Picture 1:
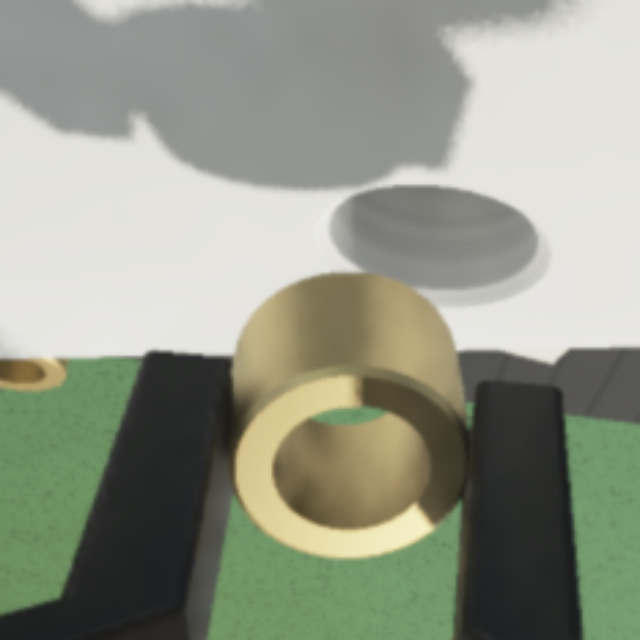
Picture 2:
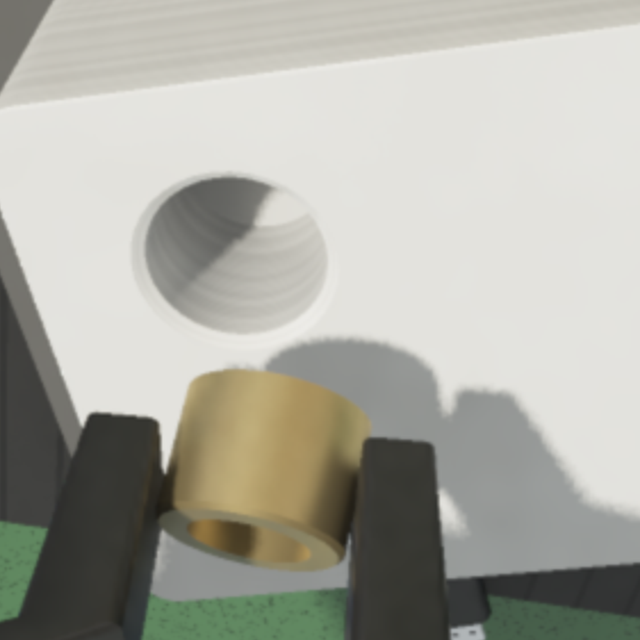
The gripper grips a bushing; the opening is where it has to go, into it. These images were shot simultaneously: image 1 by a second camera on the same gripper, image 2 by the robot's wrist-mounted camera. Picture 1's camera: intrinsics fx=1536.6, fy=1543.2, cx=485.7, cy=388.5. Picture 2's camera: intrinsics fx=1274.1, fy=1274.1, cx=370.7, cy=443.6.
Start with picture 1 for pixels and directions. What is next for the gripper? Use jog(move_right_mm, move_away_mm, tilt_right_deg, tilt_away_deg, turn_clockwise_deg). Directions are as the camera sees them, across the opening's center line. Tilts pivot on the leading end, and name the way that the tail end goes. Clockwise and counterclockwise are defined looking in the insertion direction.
jog(6.9, 6.7, -6, 30, 0)

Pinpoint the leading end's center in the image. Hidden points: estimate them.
(346, 367)

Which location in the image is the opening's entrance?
(432, 250)

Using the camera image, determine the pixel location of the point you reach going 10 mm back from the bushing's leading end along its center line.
(349, 435)

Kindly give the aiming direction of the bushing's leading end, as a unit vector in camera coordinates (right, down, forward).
[-0.10, -0.58, 0.81]

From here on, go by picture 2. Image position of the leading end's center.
(279, 411)

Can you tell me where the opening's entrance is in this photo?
(235, 265)

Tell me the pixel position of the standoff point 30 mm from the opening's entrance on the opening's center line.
(201, 435)

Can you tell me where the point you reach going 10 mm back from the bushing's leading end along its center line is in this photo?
(258, 498)

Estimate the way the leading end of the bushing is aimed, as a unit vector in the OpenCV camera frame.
[0.19, -0.92, 0.35]

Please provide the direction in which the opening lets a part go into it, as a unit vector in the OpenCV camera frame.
[0.03, -0.64, 0.77]

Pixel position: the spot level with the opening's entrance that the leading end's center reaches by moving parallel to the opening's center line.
(291, 321)

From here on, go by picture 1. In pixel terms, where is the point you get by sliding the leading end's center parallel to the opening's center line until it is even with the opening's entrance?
(364, 206)

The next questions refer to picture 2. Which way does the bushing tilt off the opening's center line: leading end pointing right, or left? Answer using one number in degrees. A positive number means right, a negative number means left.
4

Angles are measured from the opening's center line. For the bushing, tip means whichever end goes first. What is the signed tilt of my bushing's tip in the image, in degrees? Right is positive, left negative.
4°

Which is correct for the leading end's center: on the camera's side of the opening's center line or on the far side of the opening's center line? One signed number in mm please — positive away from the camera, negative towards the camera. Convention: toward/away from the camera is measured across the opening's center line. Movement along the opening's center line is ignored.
6.2

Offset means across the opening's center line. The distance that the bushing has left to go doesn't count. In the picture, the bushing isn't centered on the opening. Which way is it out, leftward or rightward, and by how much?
Rightward, 7.3 mm
